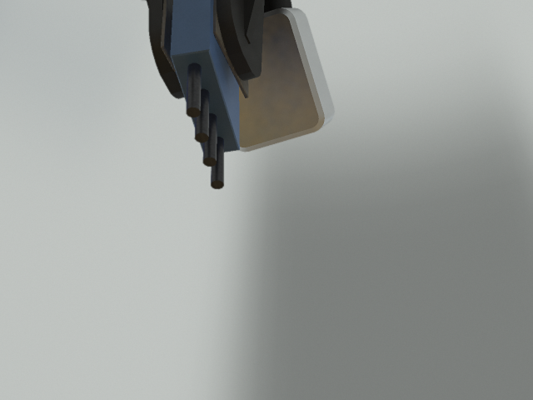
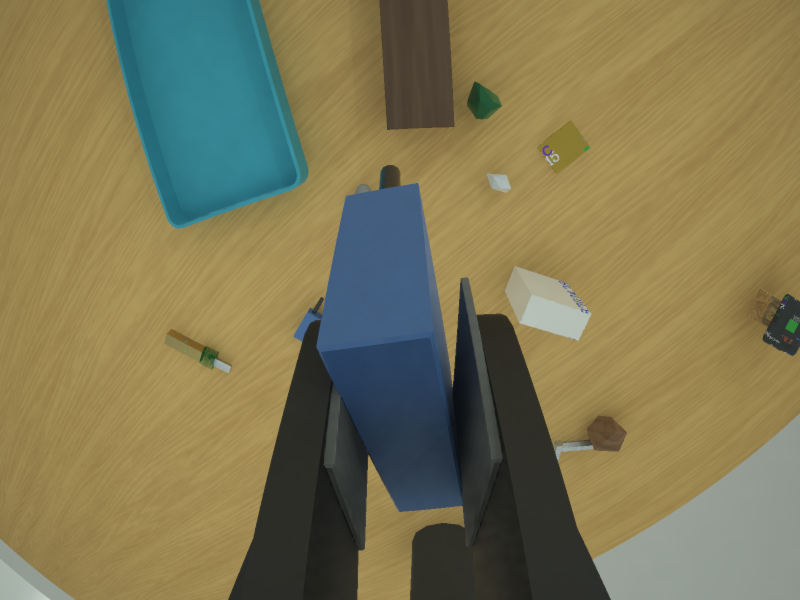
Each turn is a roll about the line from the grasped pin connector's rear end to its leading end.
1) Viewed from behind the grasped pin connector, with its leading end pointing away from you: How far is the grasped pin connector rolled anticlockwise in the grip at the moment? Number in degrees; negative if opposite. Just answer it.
9
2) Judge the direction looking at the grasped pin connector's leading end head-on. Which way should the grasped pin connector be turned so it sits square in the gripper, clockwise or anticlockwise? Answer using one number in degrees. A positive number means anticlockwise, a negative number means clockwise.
9
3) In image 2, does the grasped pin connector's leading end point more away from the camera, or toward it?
Away
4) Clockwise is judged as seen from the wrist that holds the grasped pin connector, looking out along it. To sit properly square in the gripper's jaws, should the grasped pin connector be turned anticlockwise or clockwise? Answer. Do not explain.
Clockwise
